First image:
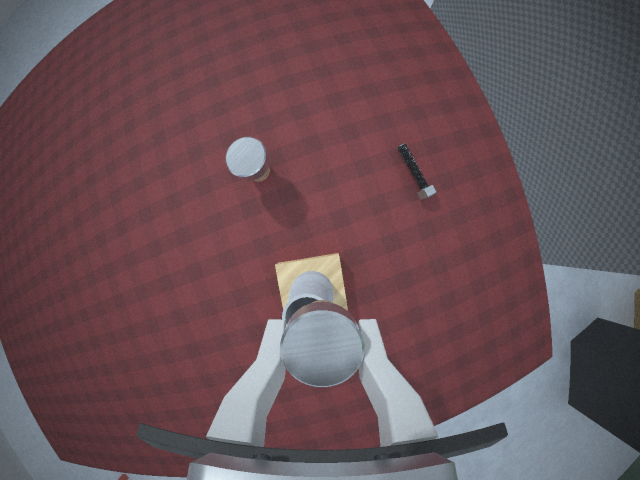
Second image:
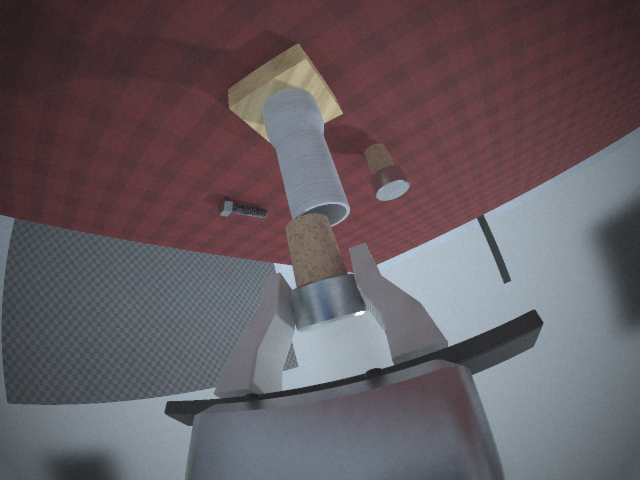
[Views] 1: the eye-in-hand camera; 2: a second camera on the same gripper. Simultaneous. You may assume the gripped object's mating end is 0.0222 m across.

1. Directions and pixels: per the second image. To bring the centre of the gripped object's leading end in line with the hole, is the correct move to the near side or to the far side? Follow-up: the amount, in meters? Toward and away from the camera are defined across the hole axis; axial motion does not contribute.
Near side, 0.0017 m
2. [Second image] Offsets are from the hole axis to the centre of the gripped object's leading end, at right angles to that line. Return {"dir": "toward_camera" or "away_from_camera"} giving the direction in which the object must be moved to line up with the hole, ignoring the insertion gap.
{"dir": "toward_camera"}
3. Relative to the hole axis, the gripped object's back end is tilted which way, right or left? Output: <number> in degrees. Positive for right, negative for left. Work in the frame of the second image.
0
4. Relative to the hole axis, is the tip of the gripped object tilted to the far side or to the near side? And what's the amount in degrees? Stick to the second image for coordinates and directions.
Near side, 1°
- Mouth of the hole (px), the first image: [307, 318]
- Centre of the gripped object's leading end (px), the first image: [322, 318]
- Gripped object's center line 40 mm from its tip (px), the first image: [322, 346]
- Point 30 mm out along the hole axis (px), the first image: [303, 338]
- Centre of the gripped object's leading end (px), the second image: [306, 224]
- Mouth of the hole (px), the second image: [322, 217]
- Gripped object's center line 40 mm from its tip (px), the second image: [330, 309]
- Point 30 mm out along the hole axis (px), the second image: [340, 280]
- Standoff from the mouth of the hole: 0.0003 m
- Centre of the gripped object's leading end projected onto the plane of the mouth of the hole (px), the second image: [306, 223]
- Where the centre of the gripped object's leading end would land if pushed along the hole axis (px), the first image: [322, 318]
